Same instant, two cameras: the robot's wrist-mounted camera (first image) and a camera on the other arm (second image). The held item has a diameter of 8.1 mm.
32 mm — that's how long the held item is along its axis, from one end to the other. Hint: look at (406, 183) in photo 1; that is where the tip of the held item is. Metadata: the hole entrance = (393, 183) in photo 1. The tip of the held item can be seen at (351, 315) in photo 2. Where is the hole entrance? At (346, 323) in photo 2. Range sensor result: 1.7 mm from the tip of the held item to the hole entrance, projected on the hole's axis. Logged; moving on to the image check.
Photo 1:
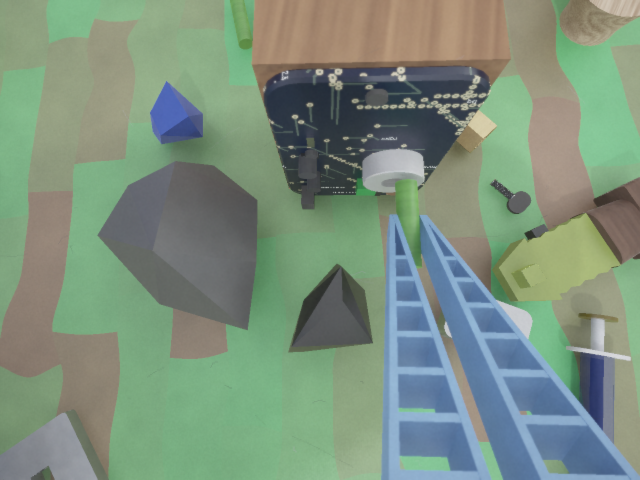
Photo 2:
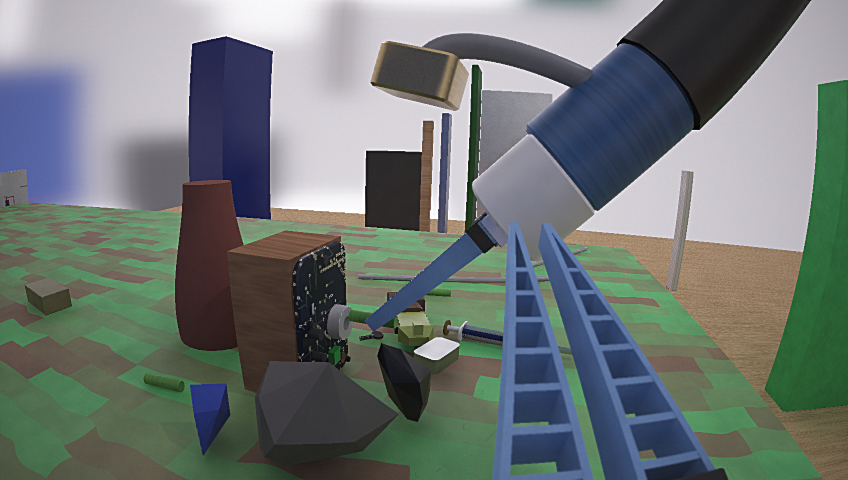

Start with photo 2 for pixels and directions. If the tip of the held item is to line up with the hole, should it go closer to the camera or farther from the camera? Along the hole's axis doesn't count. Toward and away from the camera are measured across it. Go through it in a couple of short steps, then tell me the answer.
Photo 2: tip at (351, 315), hole at (346, 323)
Photo 1: tip at (406, 183), hole at (393, 183)
Let g be the gap along the axis, d the offset away from photo 2's camera, and s the offset downward in photo 2
s ≈ -5.7 mm
In photo 2 it looks 2.1 mm out along the axis: 0.92 g + 0.4 d = 2.1
In photo 1 it looks 4.7 mm across the axis (right is positive): 0.8 d - 0.6 s = 4.7
Solving: g = 1.6 mm, d = 1.6 mm
So: closer
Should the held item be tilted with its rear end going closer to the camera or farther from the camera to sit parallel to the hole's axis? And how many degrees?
0 degrees
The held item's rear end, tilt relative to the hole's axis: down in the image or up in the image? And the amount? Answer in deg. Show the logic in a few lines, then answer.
Tip at (351, 315)
30 mm back along its center line: (393, 322)
If it were straight, that would be at (393, 322)
The difference has a component of 0.0 px up in the image
At about 1.54 px/mm, that's 0.0 / 1.54 = 0.0 mm
Its rear end leans asin(0.0 / 30) = 0° that way
So: 0 degrees
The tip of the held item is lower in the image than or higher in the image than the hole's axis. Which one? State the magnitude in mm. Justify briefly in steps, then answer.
Tip at (351, 315), hole at (346, 323)
Gap along the axis ≈ 1.7 mm
Pushed straight in, it lands at (348, 314)
Its miss has a component of 8.5 px up in the image
Scale that way ≈ 1.49 px/mm
Offset = 8.5 / 1.49 = 5.7 mm
So: 5.7 mm higher
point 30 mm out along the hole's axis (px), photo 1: (396, 260)
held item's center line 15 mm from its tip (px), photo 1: (408, 222)
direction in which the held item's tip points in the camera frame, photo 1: [0.01, -0.97, 0.22]
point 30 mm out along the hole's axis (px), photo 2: (388, 330)
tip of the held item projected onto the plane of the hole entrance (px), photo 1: (405, 178)
